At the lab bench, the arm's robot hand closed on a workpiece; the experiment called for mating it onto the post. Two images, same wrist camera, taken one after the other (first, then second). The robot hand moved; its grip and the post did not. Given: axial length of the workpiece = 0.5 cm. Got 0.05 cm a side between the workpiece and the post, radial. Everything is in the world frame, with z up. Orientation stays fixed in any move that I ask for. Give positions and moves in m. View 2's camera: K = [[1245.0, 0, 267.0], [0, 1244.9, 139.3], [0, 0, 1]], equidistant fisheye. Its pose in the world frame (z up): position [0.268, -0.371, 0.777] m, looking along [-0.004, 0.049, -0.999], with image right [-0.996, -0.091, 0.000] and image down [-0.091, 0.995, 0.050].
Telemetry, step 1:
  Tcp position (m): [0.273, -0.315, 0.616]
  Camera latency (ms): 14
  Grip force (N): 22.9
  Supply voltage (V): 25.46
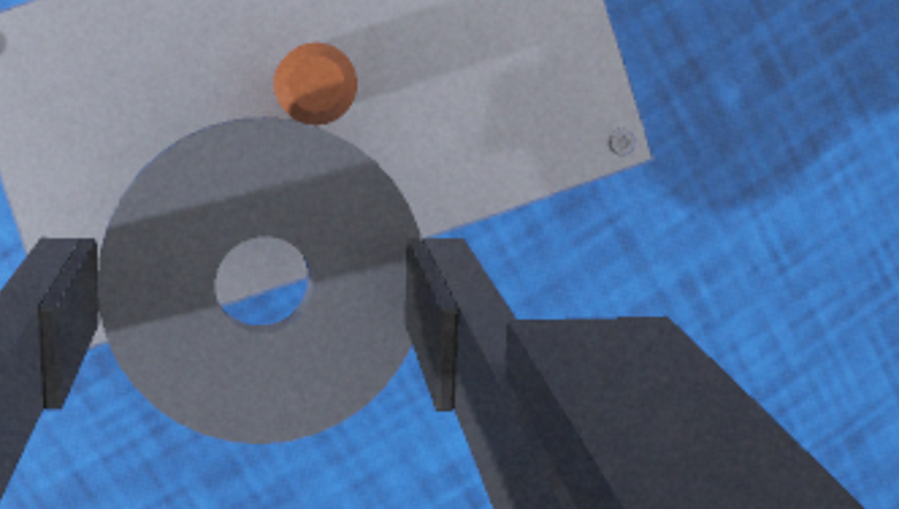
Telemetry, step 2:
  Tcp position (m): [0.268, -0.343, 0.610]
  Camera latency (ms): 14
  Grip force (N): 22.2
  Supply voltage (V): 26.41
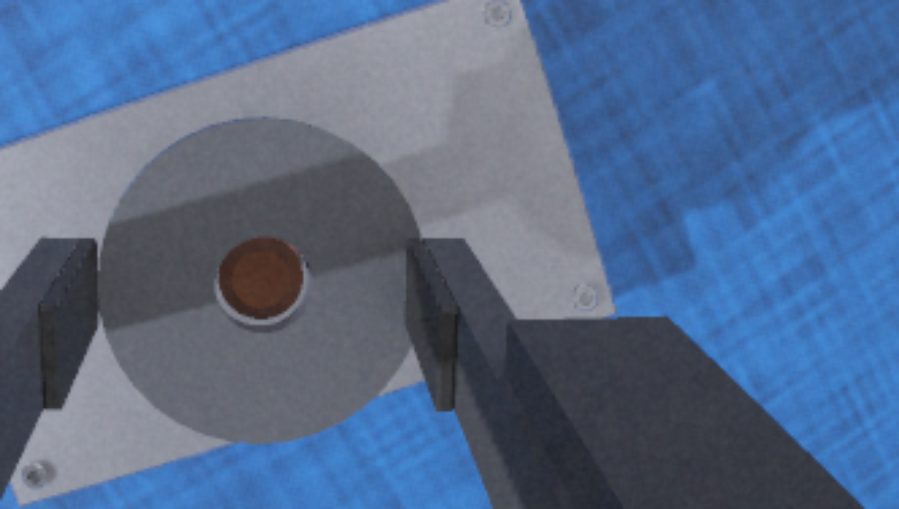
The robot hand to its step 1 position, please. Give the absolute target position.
[0.273, -0.315, 0.616]
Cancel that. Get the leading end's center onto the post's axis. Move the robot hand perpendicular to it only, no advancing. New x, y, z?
[0.268, -0.342, 0.610]
